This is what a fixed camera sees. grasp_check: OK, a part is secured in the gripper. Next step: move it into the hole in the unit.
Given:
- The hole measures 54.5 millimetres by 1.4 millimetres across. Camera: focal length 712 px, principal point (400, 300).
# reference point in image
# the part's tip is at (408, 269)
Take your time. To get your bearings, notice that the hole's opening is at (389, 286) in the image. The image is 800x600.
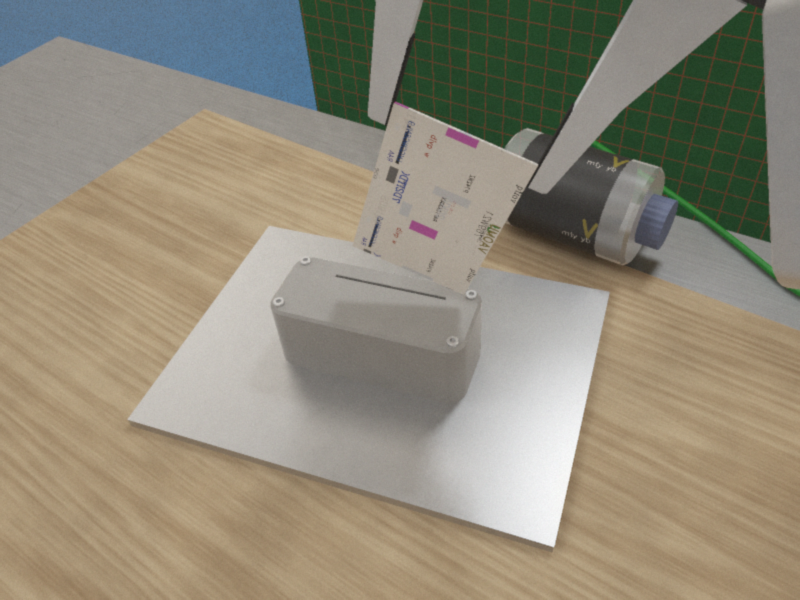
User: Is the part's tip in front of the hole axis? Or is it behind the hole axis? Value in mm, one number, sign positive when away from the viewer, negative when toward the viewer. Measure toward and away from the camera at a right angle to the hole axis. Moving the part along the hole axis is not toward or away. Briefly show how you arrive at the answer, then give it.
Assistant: Leading end at (408, 269), hole at (389, 286)
Gap along the axis ≈ 15.0 mm
Pushed straight in, it lands at (410, 293)
Its miss has a component of 8.7 px toward the viewer
Scale that way ≈ 1.53 px/mm
Offset = 8.7 / 1.53 = 5.7 mm
Final answer: -5.7
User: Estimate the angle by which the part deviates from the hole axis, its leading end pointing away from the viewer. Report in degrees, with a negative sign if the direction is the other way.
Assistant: 14
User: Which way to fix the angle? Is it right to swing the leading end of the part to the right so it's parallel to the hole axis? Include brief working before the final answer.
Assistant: Leading end at (408, 269)
50 mm back along its center line: (438, 199)
If it were straight, that would be at (401, 177)
The difference has a component of 34.4 px to the right
At about 2.56 px/mm, that's 34.4 / 2.56 = 13.4 mm
Its back end leans asin(13.4 / 50) = 16° that way, so its leading end points to the left
Final answer: yes
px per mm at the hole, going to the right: 2.2
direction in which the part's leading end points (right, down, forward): [-0.22, 0.51, 0.83]
